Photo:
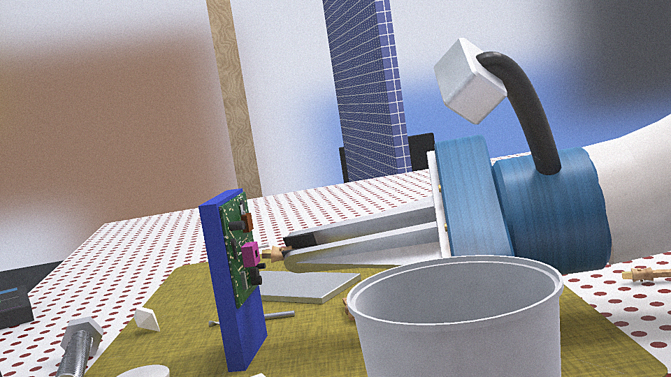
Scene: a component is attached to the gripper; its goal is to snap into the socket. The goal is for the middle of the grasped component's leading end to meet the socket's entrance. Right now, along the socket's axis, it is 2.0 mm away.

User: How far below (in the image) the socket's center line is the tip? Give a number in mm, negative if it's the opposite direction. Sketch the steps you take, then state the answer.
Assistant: Tip at (262, 254), socket at (256, 253)
Gap along the axis ≈ 2.0 mm
Pushed straight in, it lands at (259, 254)
Its miss has a component of 1.1 px toward the bottom of the picture
Scale that way ≈ 1.56 px/mm
Offset = 1.1 / 1.56 = 0.7 mm
Final answer: 0.7
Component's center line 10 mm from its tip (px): (277, 254)
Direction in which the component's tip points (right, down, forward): [-1.00, 0.00, 0.01]
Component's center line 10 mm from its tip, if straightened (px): (277, 252)
